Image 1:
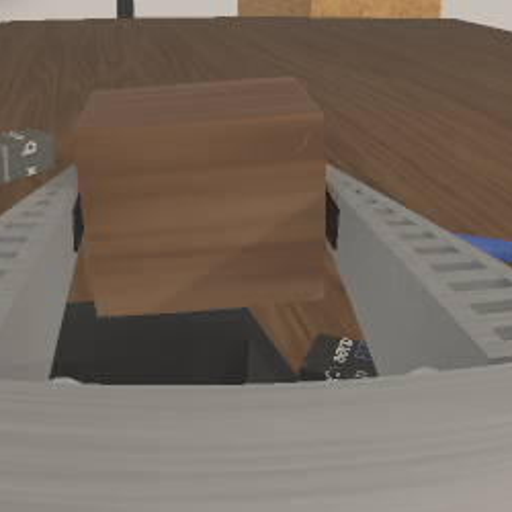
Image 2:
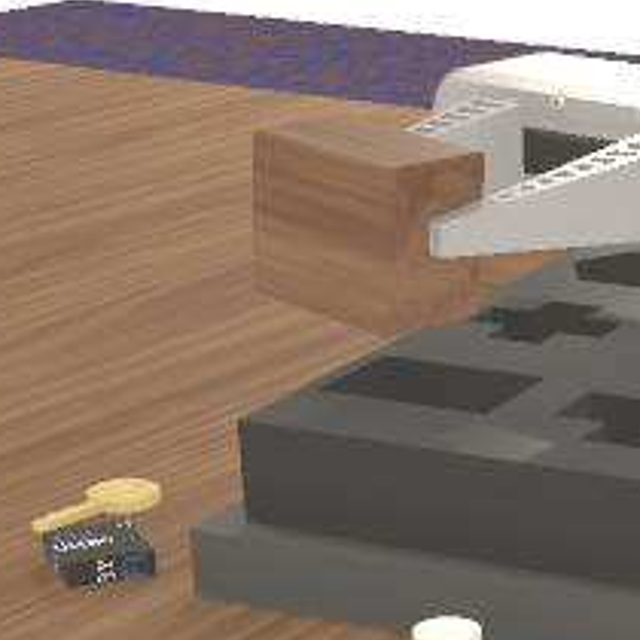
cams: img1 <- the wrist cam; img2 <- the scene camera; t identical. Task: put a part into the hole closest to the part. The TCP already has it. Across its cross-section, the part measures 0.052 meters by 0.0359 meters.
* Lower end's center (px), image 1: (207, 274)
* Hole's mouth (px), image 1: (171, 393)
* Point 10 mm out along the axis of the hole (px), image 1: (171, 360)
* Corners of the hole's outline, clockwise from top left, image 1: (52, 363), (249, 338), (304, 419), (69, 459)
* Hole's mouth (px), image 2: (432, 383)
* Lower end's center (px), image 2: (364, 303)
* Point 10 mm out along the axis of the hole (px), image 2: (431, 349)
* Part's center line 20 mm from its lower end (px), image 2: (366, 232)
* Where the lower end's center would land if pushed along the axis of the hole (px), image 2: (369, 391)
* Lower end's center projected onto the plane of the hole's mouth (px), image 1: (205, 356)
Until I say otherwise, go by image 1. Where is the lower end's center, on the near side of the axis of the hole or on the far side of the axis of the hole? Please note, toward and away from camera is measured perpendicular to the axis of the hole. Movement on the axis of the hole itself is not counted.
Far side
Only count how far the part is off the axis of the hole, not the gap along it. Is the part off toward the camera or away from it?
away
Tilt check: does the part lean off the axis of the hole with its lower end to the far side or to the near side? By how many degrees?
2 degrees to the far side
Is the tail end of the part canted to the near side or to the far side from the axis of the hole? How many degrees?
2 degrees to the near side
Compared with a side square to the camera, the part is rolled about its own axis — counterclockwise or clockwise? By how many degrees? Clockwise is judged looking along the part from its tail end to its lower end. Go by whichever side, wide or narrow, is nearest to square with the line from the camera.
1 degree counterclockwise
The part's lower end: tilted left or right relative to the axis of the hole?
Right
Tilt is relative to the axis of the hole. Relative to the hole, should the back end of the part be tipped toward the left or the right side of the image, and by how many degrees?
Toward the right side, 4 degrees
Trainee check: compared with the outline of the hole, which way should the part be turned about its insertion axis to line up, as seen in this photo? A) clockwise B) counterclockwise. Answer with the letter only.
B
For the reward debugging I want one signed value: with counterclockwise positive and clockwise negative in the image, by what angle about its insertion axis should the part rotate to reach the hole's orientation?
14°
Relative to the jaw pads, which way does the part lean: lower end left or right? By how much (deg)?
5 degrees right
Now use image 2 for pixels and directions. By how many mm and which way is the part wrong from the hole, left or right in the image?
18.0 mm left
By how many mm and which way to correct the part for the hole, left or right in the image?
18.0 mm right
